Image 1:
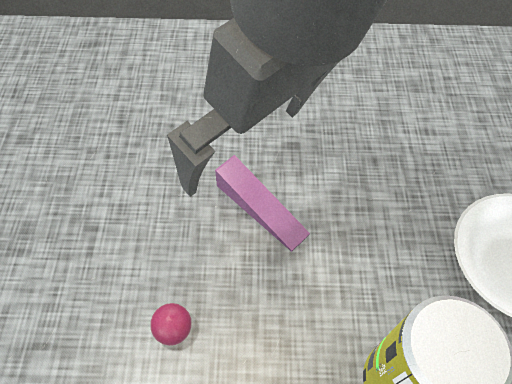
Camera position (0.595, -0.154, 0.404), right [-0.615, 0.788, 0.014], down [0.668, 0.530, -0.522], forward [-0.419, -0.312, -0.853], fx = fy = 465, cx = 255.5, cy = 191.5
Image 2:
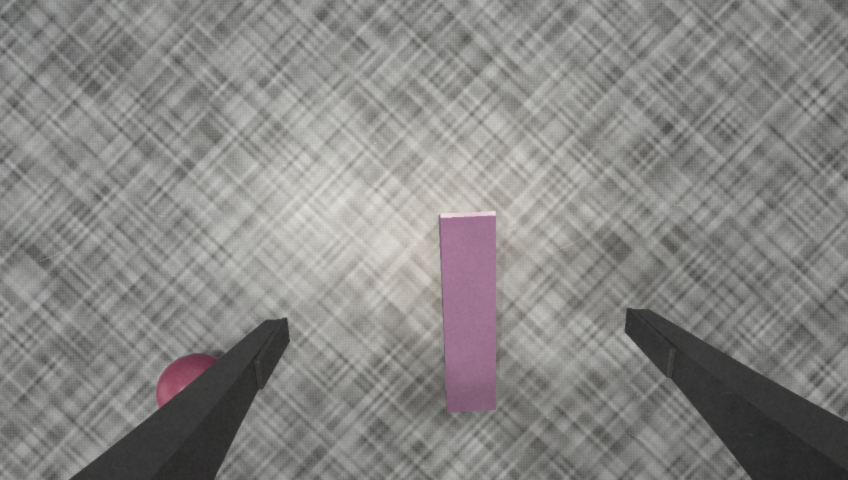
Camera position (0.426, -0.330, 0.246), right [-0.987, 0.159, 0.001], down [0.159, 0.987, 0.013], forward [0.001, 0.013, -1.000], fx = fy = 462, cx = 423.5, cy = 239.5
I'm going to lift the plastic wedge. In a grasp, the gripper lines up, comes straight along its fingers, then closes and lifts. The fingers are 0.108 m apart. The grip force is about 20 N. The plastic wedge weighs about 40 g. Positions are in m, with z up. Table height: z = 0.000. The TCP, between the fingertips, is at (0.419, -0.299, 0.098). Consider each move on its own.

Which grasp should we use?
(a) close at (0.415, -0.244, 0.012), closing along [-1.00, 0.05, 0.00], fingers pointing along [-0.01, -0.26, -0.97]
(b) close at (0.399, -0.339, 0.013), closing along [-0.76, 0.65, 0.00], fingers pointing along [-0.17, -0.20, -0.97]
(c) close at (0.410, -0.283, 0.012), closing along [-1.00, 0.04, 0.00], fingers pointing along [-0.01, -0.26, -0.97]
(c)
